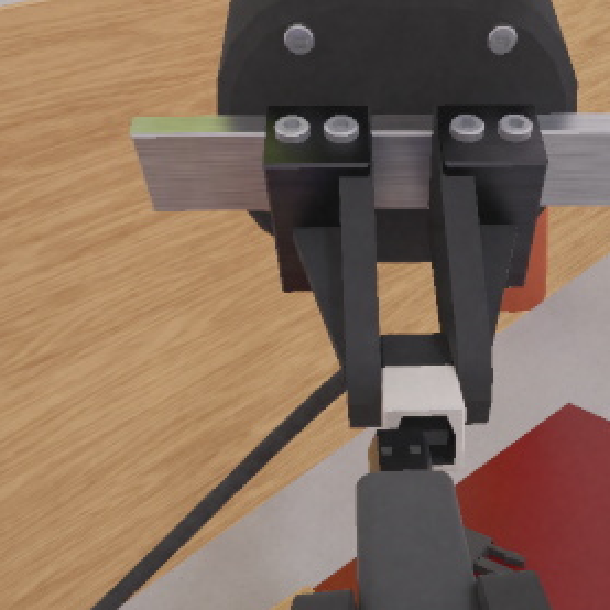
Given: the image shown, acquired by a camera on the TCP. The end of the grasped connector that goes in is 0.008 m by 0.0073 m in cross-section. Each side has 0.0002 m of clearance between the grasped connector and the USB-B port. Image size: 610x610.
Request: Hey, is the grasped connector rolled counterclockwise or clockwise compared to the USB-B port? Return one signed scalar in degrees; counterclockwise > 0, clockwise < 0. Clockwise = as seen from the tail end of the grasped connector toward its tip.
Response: 0
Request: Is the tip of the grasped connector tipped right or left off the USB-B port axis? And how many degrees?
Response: 1° left
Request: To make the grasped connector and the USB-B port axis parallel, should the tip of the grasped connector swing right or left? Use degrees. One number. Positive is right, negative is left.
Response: 1
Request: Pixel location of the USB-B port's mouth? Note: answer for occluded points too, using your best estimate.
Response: (424, 441)
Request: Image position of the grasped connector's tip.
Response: (398, 451)
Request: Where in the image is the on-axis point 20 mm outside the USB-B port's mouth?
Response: (437, 530)
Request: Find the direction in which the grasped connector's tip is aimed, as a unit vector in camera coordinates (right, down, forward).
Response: [-0.08, -0.50, 0.86]
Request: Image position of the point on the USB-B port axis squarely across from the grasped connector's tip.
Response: (425, 450)
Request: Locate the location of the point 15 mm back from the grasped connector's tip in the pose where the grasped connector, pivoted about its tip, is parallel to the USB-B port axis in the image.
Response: (404, 519)
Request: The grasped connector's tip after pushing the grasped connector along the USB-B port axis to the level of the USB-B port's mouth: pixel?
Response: (397, 442)
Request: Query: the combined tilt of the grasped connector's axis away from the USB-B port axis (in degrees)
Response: 1
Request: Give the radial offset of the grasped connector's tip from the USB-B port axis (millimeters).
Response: 4
